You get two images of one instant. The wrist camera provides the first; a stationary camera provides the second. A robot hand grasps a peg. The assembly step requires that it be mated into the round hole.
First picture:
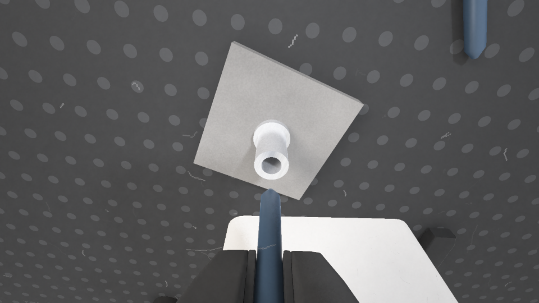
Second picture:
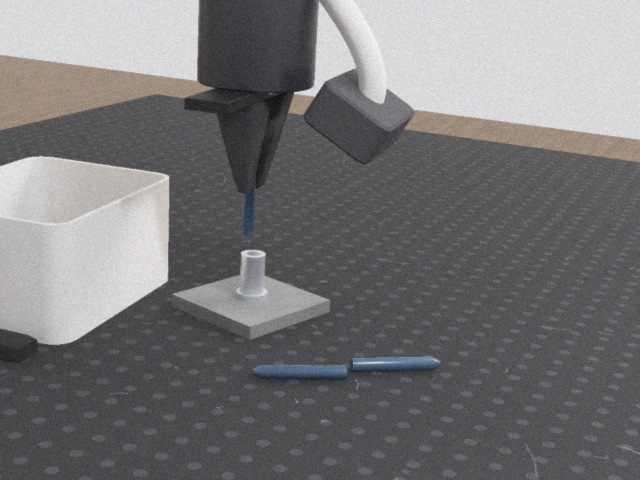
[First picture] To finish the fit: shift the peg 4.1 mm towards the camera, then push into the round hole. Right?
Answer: Yes. It's already straight, so go ahead.

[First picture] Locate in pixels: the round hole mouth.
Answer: (271, 165)

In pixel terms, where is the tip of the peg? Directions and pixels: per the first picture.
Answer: (270, 190)

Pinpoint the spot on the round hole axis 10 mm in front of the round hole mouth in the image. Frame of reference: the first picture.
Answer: (271, 182)

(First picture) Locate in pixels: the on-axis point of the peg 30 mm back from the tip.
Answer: (269, 272)

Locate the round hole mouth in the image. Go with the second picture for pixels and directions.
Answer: (253, 253)

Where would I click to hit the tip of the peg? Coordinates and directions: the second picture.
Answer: (247, 235)

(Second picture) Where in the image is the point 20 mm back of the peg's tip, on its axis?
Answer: (248, 200)

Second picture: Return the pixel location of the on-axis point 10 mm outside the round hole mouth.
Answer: (254, 236)

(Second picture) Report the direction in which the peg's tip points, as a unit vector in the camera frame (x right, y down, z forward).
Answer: [-0.06, 0.95, 0.30]

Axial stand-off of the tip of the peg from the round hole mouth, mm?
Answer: 9.5 mm

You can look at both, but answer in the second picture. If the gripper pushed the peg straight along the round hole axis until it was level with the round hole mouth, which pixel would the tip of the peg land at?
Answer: (246, 252)

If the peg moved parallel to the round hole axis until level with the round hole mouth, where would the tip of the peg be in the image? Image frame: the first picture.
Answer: (270, 174)

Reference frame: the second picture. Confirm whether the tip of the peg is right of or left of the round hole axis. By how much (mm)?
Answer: Left, 3.7 mm
